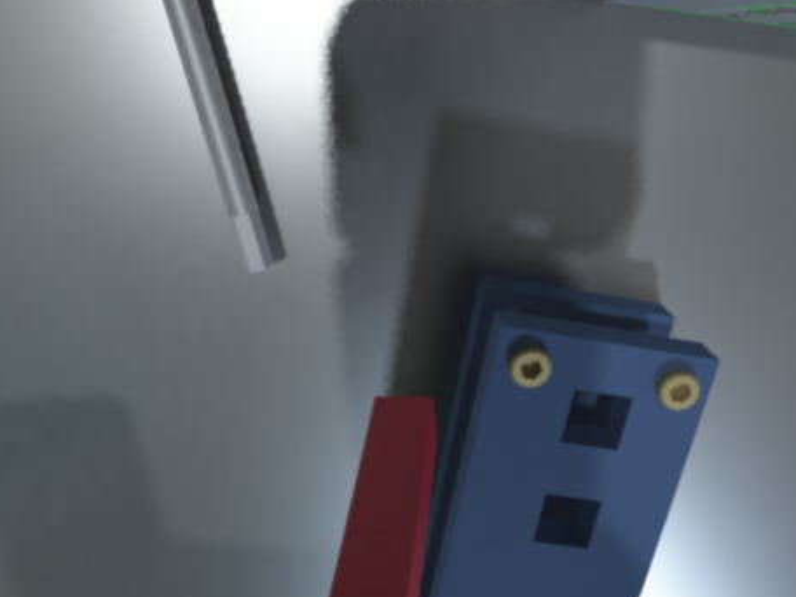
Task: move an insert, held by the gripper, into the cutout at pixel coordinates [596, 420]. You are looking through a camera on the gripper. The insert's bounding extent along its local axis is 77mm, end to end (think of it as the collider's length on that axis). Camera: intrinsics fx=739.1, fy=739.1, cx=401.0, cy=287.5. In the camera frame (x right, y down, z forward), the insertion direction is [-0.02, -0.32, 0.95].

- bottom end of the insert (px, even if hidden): (406, 416)
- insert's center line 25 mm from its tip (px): (382, 561)
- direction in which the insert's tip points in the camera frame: [0.12, -0.54, 0.84]
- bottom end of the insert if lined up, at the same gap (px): (610, 445)
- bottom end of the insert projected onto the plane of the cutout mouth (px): (405, 392)

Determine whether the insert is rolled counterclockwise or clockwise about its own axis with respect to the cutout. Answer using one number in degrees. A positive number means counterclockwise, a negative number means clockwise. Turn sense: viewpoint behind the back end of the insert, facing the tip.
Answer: 14

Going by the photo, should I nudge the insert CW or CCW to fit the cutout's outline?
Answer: Nudge it 14° CW.

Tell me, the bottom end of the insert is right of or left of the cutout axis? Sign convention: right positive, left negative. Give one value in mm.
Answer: -27.1

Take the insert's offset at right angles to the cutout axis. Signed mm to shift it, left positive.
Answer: -27.1 mm

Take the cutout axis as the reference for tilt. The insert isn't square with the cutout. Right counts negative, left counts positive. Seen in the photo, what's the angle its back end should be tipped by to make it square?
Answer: -12°

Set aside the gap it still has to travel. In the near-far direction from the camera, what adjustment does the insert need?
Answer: Move it farther from the camera.

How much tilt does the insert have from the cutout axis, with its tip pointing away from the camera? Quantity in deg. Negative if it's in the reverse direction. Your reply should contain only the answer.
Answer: -11

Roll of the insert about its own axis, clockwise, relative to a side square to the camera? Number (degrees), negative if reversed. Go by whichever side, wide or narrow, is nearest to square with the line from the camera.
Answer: -12
